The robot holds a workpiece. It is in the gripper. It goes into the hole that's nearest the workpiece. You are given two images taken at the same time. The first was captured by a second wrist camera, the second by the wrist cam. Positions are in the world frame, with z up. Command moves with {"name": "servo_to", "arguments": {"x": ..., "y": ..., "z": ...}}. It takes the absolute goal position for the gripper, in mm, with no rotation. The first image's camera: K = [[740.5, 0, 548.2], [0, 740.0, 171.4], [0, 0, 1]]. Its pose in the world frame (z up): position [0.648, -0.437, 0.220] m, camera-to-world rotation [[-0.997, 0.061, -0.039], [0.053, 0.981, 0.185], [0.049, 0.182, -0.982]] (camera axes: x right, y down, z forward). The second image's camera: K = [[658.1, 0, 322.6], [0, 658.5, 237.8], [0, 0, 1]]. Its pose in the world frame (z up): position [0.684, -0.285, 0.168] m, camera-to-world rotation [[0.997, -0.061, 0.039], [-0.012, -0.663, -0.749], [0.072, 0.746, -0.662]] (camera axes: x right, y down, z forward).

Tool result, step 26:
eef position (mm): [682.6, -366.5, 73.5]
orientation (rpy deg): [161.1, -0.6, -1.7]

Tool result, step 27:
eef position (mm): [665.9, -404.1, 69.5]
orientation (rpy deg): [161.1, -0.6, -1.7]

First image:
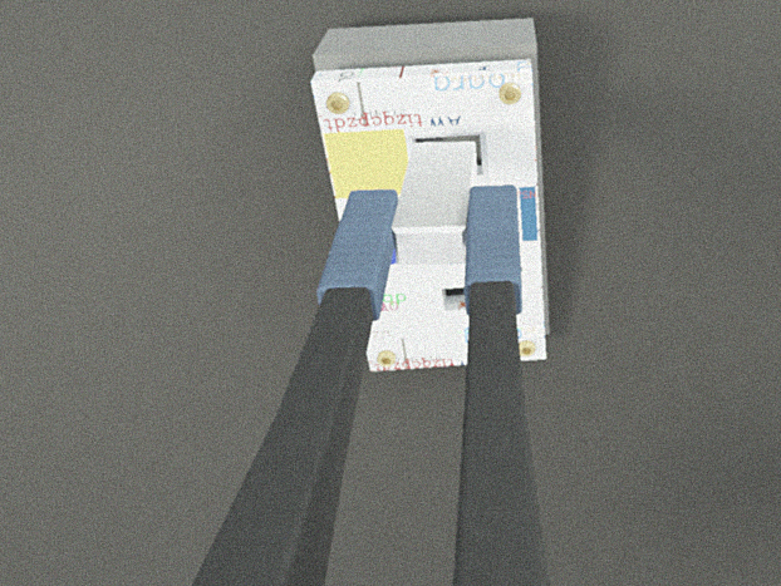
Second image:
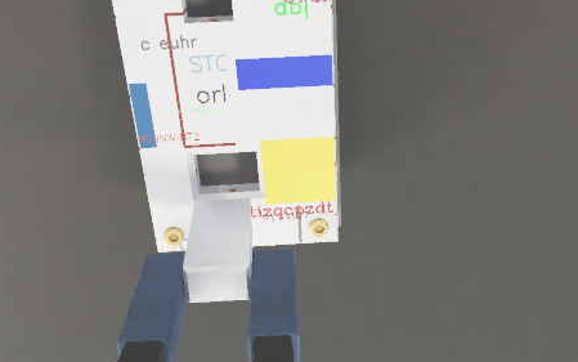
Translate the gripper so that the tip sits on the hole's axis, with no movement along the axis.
{"name": "servo_to", "arguments": {"x": 666.6, "y": -398.2, "z": 67.5}}
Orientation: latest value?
[161.1, -0.6, -1.7]
